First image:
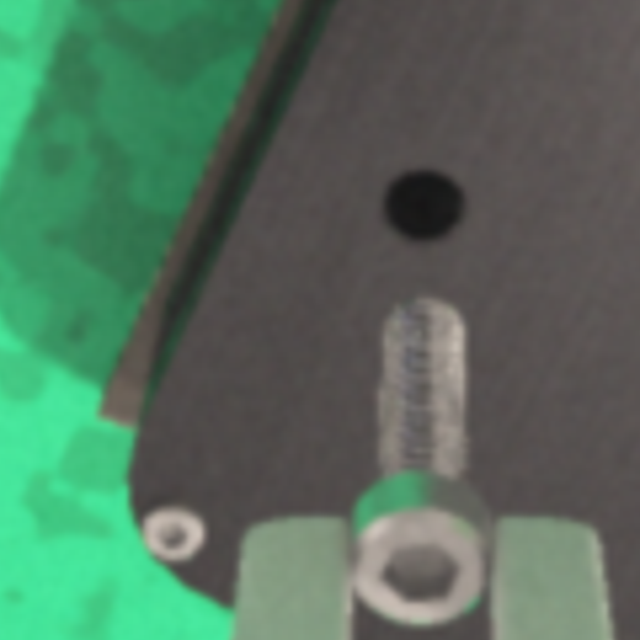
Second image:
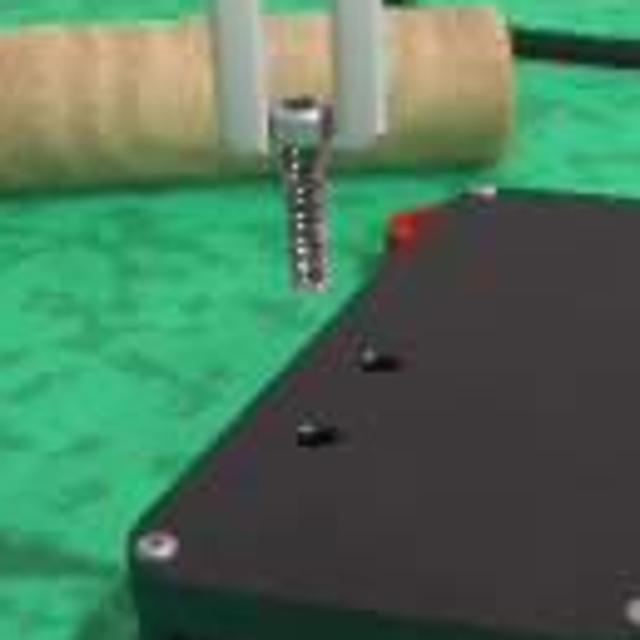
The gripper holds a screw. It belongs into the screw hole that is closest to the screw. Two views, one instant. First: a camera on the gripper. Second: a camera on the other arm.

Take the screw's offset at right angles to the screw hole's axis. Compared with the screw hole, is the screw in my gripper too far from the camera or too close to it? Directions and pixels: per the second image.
It's too far from the camera.
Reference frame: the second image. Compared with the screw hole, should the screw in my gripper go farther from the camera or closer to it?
It should go closer to the camera.
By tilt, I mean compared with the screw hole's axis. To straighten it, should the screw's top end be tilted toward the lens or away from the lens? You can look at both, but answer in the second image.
Away from the lens, 4 degrees.
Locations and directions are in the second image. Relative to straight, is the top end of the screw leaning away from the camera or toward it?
It leans 4 degrees toward the camera.
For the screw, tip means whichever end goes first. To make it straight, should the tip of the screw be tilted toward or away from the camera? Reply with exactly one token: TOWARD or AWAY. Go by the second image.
TOWARD
